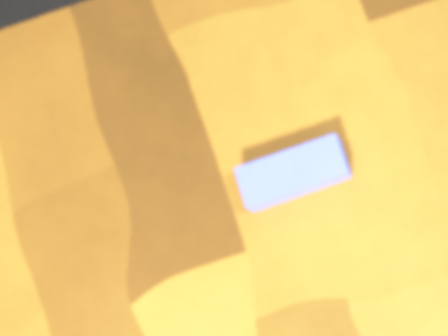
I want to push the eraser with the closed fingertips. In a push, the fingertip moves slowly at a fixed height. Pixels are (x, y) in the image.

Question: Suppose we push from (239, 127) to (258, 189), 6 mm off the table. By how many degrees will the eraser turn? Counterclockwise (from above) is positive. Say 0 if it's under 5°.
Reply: 43
